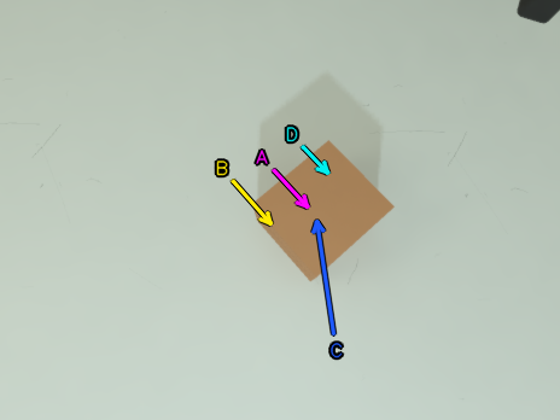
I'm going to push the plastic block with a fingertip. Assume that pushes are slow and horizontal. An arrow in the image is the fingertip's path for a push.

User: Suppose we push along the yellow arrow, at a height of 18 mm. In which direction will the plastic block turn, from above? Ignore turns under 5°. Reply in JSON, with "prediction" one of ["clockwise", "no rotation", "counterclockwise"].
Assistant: {"prediction": "counterclockwise"}
